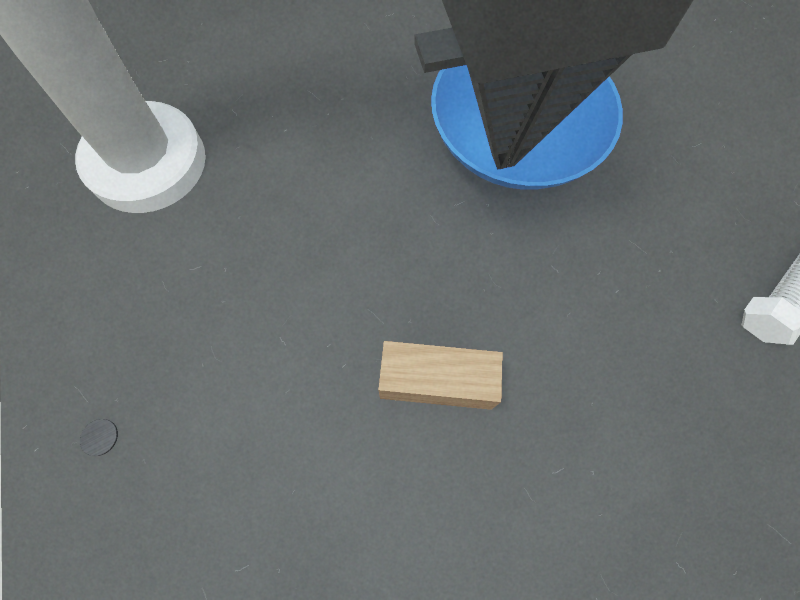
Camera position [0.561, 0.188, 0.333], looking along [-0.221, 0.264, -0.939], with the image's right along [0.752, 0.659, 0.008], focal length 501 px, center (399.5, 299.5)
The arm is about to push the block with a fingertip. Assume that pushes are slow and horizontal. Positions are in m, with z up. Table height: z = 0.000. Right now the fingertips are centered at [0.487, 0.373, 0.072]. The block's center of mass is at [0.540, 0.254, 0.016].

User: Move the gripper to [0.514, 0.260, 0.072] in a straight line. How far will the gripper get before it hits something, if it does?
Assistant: All the way
